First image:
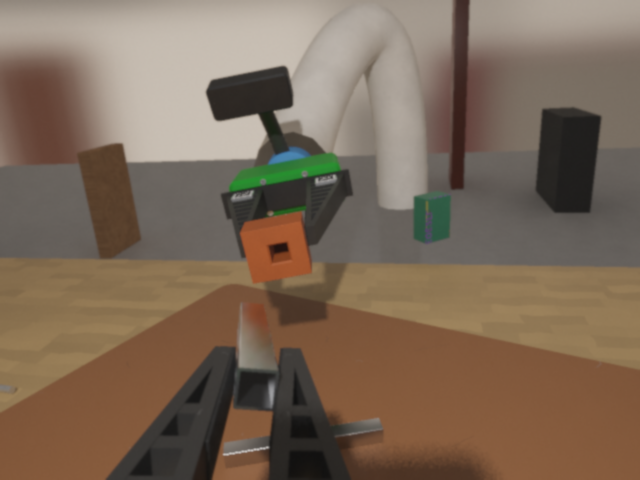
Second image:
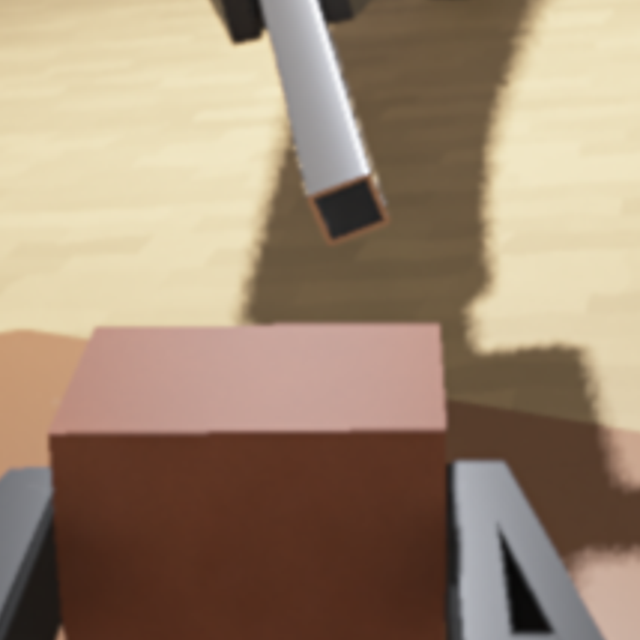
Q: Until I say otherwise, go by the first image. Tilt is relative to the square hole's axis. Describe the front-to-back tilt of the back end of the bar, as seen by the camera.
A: Leaning toward the camera
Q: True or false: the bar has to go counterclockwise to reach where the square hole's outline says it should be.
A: True.
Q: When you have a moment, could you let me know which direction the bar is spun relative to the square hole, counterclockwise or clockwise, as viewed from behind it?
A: Clockwise
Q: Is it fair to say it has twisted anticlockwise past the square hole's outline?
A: No
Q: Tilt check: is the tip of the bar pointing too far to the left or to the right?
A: left
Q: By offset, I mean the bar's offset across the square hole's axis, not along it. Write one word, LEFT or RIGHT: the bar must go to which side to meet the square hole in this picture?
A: RIGHT
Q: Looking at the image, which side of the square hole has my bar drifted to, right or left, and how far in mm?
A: Left, 6.8 mm
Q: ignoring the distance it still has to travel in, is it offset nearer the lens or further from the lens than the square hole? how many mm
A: further from the lens, 2.7 mm
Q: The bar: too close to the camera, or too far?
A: Too far
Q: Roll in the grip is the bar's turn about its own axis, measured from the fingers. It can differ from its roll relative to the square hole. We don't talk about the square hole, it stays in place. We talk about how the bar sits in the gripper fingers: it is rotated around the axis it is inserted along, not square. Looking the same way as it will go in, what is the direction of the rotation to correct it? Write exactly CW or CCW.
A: CCW
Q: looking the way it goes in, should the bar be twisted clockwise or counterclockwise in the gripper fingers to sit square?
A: counterclockwise
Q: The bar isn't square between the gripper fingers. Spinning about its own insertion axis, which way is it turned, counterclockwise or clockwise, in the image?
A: clockwise
